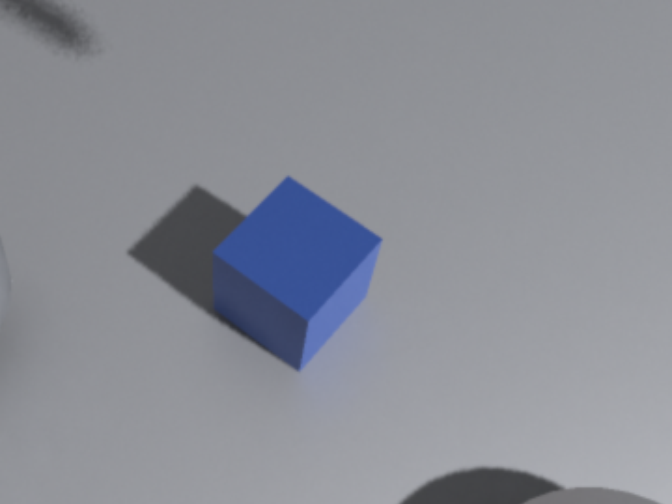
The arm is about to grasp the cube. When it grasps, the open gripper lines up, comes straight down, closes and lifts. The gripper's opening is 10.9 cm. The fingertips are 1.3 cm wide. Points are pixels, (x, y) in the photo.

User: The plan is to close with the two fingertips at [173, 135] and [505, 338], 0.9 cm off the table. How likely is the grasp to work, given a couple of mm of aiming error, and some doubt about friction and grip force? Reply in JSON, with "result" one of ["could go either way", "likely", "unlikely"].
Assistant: {"result": "could go either way"}
